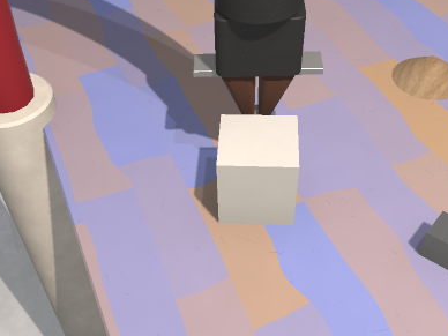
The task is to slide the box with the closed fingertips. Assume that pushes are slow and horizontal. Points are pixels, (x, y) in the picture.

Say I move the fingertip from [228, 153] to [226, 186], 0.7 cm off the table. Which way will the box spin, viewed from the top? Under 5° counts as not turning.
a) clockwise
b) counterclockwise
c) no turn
b
